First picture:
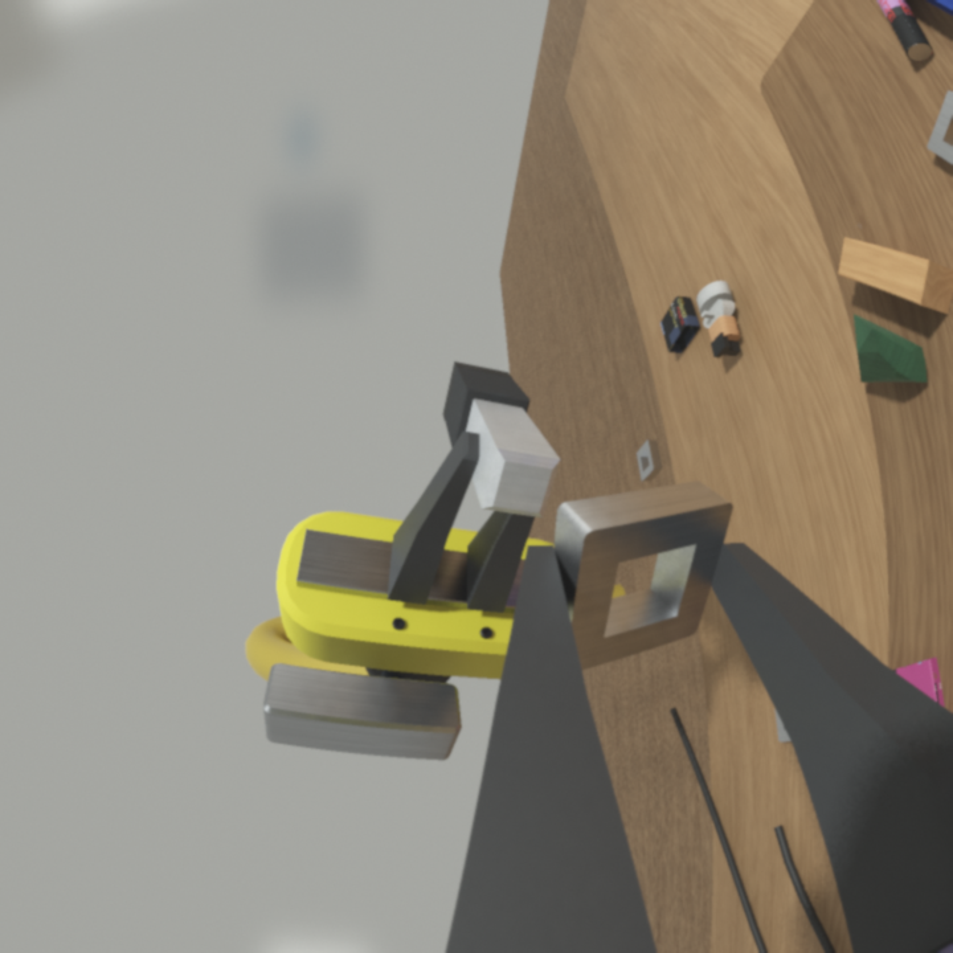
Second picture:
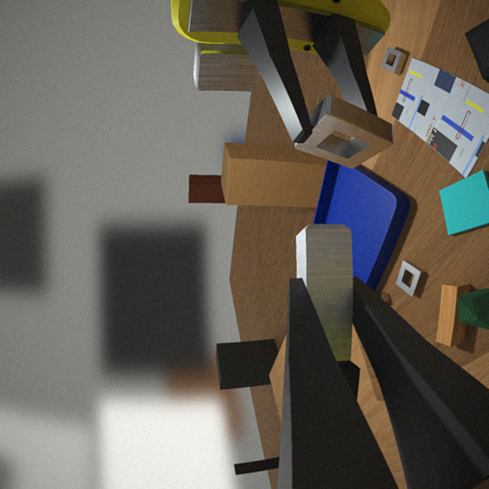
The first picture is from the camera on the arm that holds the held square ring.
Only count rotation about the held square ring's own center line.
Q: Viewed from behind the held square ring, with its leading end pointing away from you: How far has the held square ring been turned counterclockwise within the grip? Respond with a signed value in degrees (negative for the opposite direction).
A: -1
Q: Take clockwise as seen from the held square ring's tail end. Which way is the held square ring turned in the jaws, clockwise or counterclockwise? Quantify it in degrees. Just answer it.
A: Clockwise, 1°
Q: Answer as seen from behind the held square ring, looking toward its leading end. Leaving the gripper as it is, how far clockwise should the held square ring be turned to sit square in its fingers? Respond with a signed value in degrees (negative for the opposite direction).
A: -1
